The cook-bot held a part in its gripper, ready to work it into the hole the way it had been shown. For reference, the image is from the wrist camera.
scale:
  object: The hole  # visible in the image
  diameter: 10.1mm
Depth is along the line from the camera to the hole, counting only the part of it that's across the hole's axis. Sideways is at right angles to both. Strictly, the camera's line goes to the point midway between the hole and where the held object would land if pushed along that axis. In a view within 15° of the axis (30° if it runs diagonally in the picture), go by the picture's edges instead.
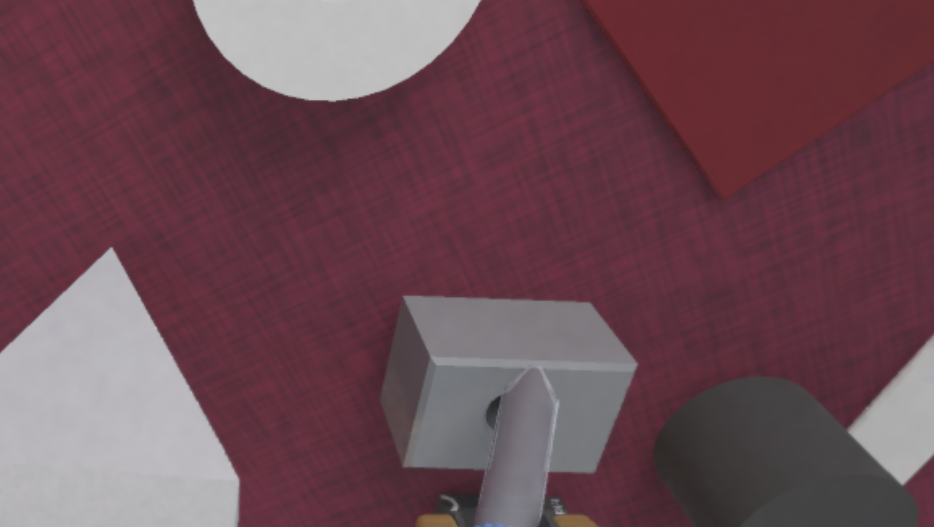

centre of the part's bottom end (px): [535, 368]
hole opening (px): [515, 415]

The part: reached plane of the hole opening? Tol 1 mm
yes
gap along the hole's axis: 0.6 mm
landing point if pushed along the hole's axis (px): [534, 366]

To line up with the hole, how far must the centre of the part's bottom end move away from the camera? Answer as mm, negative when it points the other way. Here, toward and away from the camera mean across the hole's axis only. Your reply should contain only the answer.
8.7

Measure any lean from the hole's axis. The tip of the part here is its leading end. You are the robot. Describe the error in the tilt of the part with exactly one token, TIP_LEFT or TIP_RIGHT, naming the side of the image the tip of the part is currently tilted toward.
TIP_RIGHT

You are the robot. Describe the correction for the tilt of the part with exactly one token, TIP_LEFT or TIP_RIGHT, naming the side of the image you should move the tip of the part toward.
TIP_LEFT

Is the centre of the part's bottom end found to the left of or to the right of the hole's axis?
right

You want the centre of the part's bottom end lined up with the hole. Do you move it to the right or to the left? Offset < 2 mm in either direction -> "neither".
left
